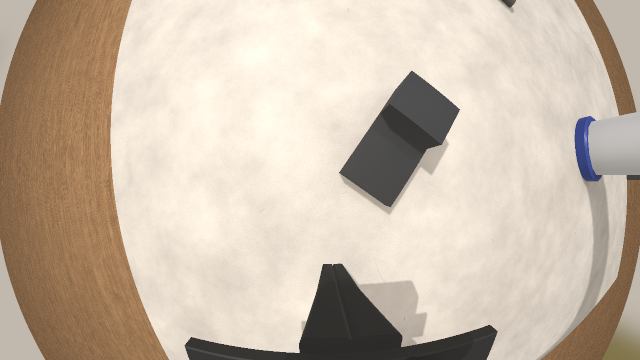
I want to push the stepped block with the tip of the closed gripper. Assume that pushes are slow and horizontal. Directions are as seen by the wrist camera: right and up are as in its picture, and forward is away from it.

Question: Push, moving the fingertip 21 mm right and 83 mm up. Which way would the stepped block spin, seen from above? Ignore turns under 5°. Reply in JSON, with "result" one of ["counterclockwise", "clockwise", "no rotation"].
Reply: {"result": "clockwise"}
